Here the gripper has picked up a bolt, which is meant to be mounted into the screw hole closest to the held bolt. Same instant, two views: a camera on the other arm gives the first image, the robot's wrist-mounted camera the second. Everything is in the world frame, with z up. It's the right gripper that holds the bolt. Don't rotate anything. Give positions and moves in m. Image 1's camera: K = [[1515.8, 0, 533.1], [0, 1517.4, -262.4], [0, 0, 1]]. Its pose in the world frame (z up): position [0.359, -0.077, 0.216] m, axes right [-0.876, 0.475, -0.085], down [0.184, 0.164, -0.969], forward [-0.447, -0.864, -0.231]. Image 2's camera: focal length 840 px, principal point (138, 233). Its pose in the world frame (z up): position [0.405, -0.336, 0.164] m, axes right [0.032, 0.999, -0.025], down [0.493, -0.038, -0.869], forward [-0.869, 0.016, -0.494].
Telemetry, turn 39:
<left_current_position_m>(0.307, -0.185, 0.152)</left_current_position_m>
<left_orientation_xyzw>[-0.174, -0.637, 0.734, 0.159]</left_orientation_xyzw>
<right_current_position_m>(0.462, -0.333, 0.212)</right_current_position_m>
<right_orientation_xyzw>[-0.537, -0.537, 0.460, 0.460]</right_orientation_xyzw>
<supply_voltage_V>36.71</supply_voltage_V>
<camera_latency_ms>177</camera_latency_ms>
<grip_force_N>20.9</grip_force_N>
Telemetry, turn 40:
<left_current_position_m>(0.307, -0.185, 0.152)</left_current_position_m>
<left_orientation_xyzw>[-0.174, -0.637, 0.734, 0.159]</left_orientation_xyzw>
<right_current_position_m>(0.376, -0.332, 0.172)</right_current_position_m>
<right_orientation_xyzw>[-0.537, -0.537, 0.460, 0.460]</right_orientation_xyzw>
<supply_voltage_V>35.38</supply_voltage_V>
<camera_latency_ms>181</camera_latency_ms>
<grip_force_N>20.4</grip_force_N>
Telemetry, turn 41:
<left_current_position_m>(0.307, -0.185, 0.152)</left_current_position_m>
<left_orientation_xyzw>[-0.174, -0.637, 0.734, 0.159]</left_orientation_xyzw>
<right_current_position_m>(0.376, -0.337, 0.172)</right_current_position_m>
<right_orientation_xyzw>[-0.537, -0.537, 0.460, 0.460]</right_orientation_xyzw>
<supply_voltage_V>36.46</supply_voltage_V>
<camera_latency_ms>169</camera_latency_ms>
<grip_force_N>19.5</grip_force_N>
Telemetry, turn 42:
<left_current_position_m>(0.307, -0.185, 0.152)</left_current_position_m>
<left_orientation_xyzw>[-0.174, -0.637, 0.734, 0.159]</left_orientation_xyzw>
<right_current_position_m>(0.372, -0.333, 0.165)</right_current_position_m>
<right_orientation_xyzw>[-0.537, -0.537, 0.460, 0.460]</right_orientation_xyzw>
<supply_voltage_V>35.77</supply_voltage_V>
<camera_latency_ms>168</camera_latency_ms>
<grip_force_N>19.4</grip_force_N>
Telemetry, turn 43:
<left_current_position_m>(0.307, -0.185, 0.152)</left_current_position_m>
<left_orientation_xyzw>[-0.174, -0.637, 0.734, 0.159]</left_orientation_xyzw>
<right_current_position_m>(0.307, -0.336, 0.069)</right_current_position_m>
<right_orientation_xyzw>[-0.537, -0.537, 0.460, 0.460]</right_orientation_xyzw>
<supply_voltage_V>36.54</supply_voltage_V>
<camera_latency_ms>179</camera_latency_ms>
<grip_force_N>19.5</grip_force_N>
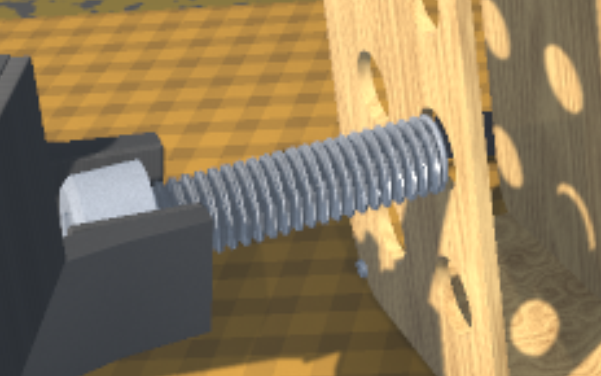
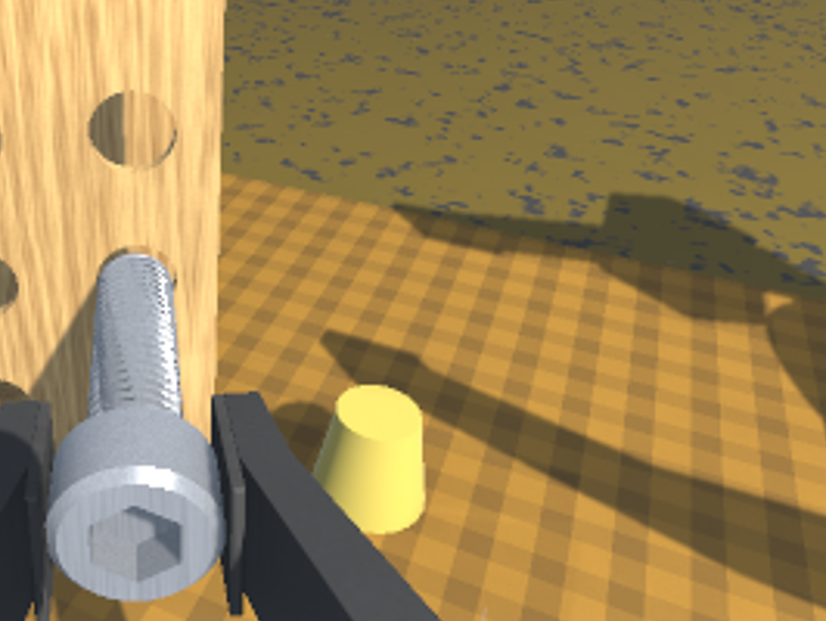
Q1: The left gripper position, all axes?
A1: (0.307, -0.185, 0.152)

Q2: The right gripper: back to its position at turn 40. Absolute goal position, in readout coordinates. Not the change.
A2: (0.376, -0.332, 0.172)

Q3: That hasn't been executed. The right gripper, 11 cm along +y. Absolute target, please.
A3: (0.307, -0.226, 0.069)
